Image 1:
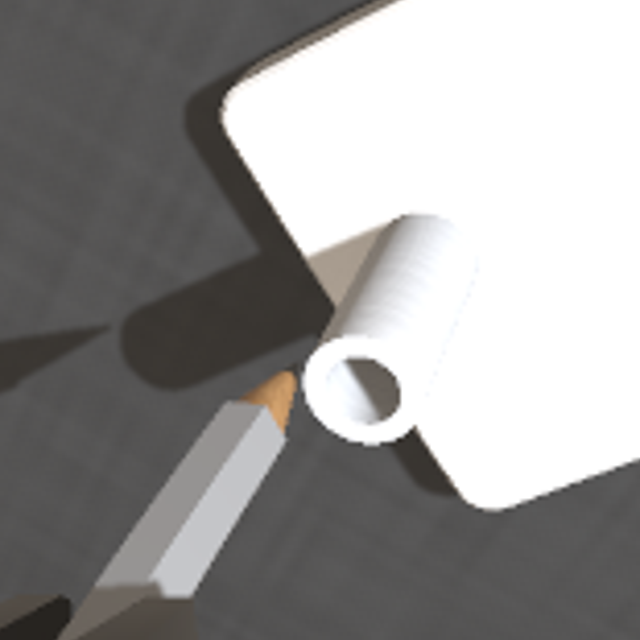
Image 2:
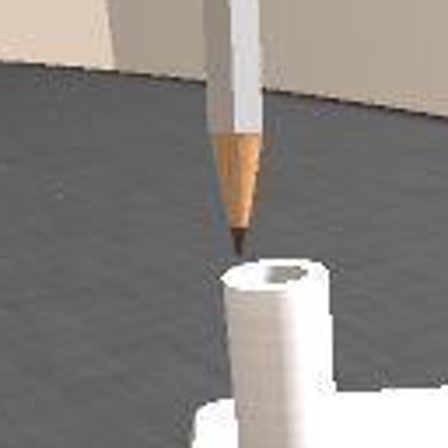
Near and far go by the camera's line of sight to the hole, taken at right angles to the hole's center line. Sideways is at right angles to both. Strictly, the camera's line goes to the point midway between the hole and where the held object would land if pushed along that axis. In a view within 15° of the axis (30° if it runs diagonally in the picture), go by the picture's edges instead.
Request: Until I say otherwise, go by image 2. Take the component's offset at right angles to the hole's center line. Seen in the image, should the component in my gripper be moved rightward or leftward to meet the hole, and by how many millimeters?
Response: Rightward, 5 mm
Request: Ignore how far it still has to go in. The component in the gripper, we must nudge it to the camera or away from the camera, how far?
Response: To the camera, 7 mm.
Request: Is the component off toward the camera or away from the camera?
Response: away from the camera
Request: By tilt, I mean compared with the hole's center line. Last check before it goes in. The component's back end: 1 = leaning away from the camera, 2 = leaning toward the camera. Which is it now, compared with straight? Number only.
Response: 1
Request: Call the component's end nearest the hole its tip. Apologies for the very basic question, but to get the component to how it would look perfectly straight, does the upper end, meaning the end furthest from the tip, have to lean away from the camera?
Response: No
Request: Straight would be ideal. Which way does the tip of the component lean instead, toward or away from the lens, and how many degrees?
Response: Toward the lens, 6°
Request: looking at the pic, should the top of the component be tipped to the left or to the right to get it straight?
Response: left
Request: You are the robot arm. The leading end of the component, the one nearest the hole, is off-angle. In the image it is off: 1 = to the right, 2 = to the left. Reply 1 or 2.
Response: 2
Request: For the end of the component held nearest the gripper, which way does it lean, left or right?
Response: right
